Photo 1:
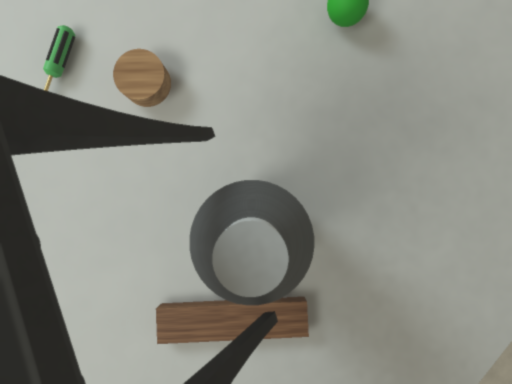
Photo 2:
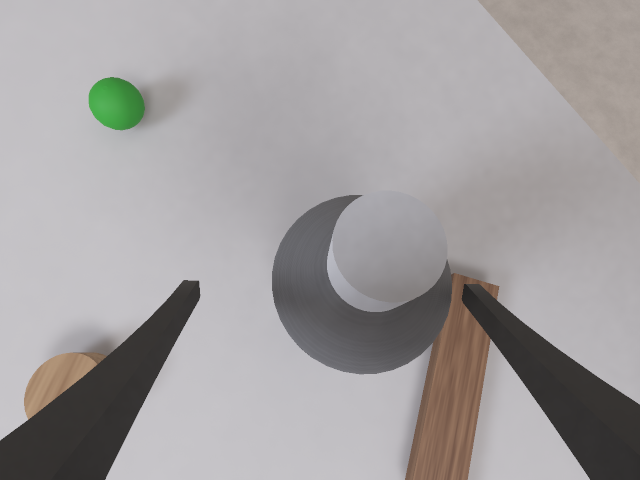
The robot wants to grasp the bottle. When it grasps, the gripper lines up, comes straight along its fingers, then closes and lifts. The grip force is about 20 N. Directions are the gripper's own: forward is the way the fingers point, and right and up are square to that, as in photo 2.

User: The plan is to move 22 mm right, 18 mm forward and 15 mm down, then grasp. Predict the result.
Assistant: It's held firmly, and lifts cleanly.

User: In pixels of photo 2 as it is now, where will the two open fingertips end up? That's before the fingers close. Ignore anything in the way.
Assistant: [266, 302] and [492, 305]

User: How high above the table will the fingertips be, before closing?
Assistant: 78 mm
